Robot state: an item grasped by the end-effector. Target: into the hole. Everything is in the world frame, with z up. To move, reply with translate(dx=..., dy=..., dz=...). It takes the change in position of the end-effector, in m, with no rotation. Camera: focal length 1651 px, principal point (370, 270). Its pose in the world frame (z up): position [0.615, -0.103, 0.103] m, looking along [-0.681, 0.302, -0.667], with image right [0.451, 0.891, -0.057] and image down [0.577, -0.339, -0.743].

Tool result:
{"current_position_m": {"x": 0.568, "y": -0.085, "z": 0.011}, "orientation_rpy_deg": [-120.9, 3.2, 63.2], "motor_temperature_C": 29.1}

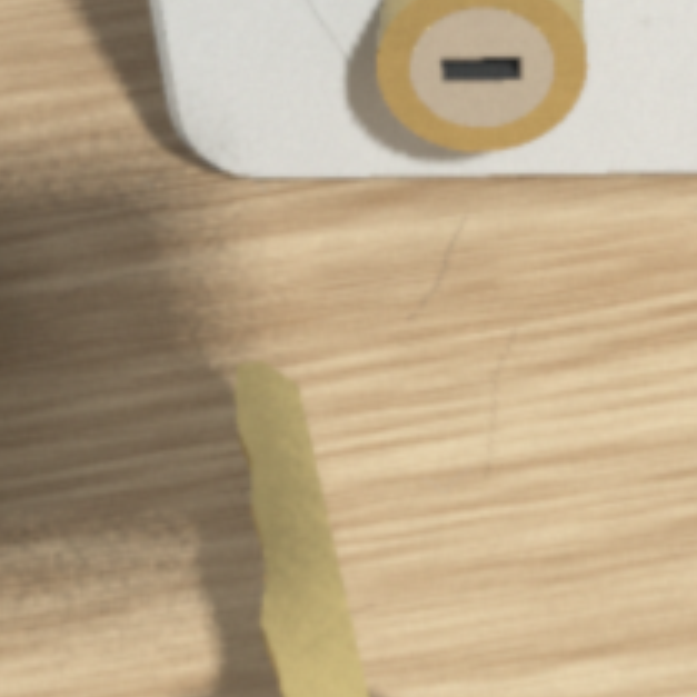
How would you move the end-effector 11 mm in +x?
translate(dx=0.011, dy=0.000, dz=0.000)
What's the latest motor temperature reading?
29.1 C
